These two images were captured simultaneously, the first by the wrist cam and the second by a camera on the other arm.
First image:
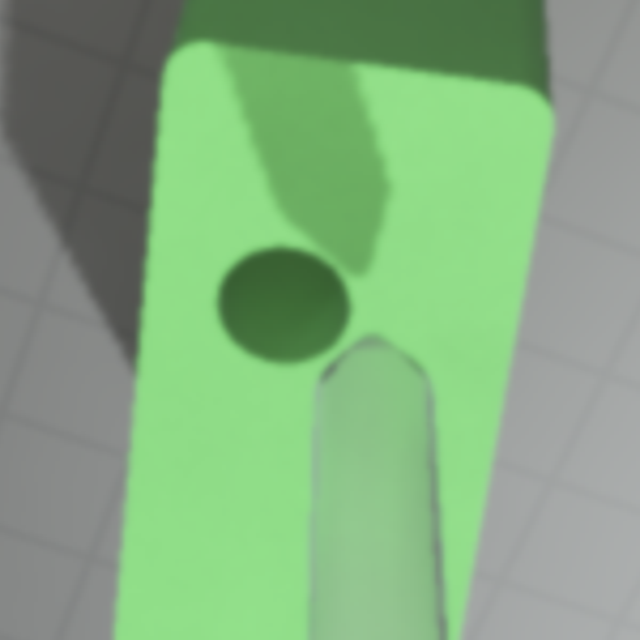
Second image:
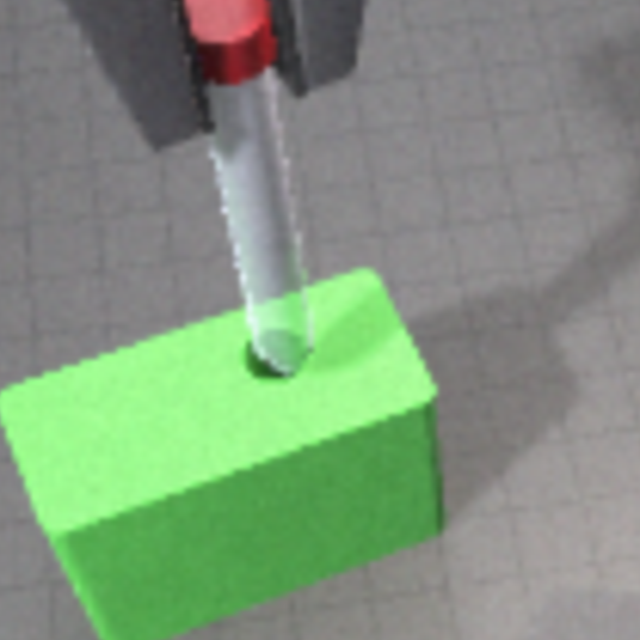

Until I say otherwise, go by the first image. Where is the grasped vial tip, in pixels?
(372, 344)
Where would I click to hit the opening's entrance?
(283, 306)
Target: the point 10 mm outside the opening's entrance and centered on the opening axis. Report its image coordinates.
(274, 373)
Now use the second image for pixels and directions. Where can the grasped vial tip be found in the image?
(290, 369)
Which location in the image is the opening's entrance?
(275, 355)
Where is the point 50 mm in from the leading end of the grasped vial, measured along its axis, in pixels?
(249, 155)
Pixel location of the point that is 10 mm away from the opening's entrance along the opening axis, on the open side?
(266, 317)
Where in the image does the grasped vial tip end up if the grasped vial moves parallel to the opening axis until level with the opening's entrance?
(294, 387)
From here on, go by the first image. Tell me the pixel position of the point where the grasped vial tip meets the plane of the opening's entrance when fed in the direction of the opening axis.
(375, 312)
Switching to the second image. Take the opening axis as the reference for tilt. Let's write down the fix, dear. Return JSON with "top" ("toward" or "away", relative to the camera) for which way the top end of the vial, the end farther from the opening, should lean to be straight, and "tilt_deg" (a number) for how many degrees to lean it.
{"top": "away", "tilt_deg": 3}
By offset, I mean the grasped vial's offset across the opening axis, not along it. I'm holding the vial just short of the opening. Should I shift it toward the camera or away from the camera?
I should shift it away from the camera.
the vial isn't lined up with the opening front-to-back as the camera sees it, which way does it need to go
back, away from the camera
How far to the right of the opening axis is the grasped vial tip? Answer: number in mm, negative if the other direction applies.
1.7
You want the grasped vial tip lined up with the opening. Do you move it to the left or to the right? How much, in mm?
Left, 1.7 mm
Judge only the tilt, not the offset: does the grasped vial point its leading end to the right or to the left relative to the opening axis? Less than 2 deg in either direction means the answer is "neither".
neither
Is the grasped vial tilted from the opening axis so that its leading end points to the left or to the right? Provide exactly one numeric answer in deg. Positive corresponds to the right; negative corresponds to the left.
-1
